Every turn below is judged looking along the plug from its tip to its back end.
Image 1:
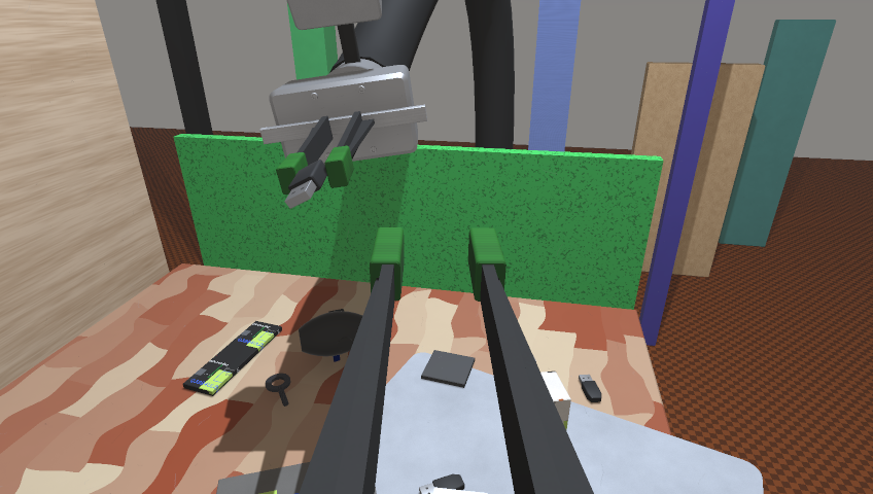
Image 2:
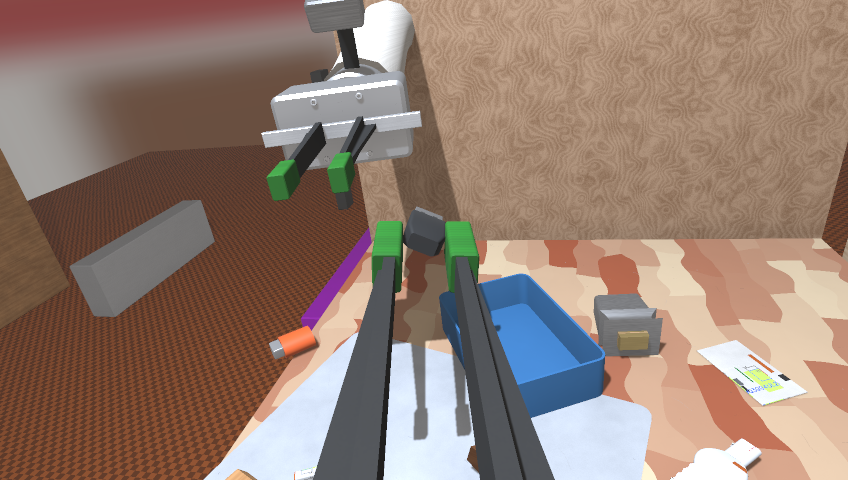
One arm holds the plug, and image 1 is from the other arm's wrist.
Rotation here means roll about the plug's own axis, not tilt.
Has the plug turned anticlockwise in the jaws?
yes
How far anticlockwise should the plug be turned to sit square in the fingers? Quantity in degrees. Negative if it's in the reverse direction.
-20.8
